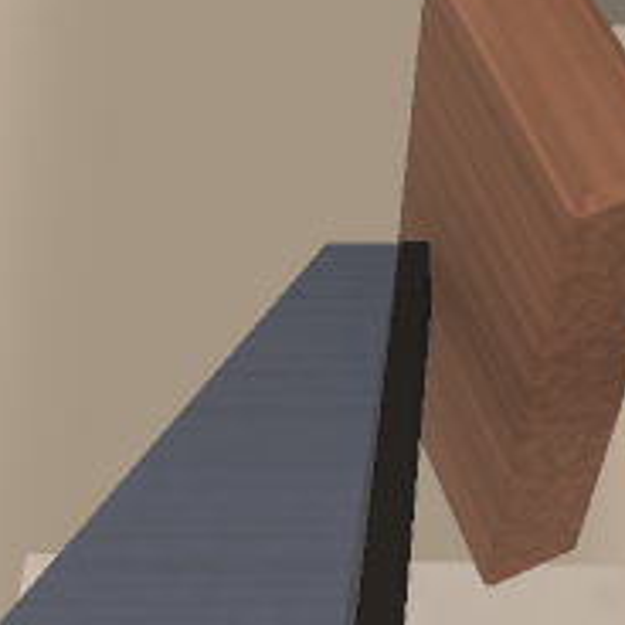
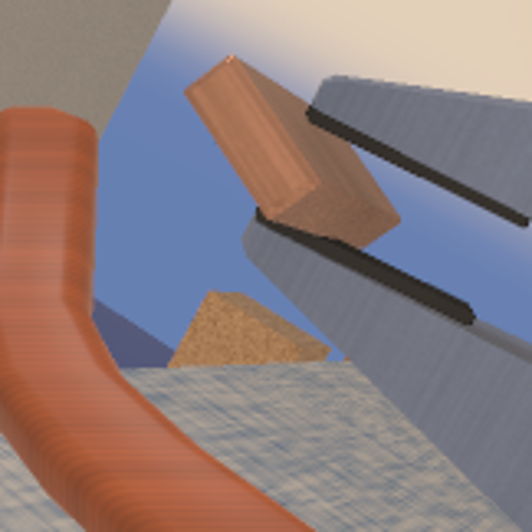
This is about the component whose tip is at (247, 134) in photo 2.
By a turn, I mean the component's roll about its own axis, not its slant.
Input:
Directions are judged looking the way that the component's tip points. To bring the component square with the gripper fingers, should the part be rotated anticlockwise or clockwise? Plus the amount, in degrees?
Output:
25.7° clockwise
